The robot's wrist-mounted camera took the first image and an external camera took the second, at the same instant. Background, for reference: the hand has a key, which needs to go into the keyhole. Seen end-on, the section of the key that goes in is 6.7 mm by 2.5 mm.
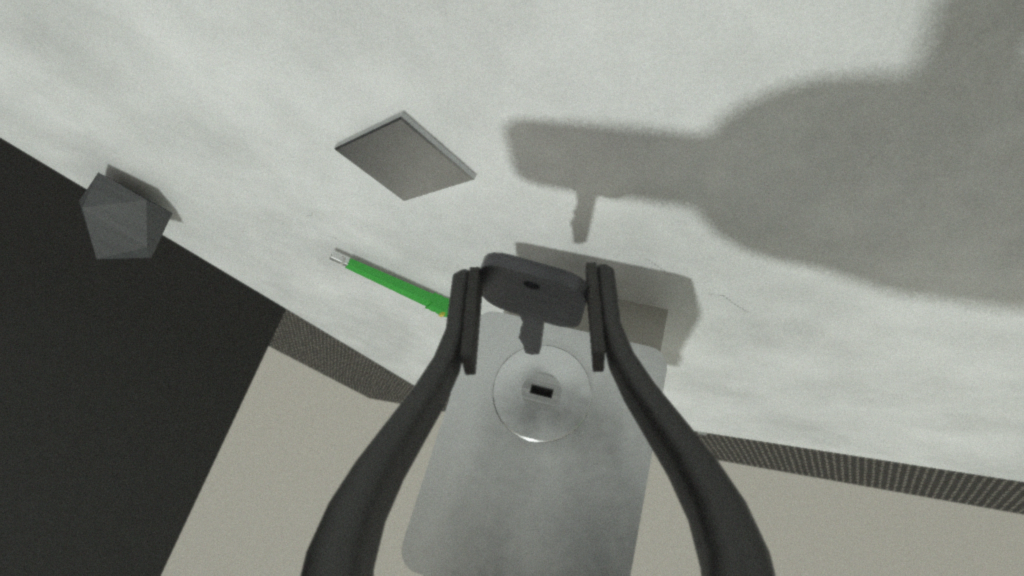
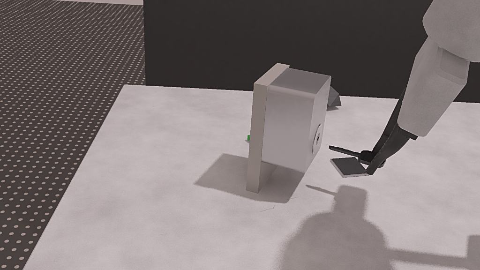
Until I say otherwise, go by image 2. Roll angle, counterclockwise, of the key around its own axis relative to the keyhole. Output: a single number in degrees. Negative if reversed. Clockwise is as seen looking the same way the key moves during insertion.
-2
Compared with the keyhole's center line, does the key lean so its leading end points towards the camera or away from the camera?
Away
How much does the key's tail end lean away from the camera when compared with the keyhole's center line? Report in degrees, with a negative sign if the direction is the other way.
-4
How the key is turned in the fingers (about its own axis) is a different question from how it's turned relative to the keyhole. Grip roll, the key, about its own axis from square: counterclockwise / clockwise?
Clockwise
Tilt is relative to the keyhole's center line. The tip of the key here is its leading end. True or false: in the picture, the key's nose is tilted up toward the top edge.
True
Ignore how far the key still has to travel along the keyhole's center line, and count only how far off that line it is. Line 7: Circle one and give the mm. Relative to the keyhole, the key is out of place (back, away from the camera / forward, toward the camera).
Back, away from the camera, 9.0 mm
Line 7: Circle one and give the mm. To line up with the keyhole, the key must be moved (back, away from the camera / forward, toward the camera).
Forward, toward the camera, 9.0 mm
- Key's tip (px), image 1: [529, 350]
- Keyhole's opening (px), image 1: [541, 391]
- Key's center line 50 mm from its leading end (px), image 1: [533, 282]
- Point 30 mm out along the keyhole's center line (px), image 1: [537, 362]
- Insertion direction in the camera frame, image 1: [0.08, 0.42, 0.90]
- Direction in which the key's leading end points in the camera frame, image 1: [0.01, 0.41, 0.91]
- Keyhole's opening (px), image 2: [317, 138]
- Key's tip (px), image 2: [329, 146]
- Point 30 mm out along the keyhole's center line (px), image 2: [347, 145]
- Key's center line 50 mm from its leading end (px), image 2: [377, 160]
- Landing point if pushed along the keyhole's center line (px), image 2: [318, 144]
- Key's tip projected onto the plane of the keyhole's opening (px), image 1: [531, 361]
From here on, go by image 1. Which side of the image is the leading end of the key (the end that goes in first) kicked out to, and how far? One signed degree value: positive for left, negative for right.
4°
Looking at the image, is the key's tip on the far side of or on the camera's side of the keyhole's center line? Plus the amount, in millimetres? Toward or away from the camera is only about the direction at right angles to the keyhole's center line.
Far side, 10.2 mm
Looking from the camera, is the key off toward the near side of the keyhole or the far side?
Far side
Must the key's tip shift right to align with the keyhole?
Yes
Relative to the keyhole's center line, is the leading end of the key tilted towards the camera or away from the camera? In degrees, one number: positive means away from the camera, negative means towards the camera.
2
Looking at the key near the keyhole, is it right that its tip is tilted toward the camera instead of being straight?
No
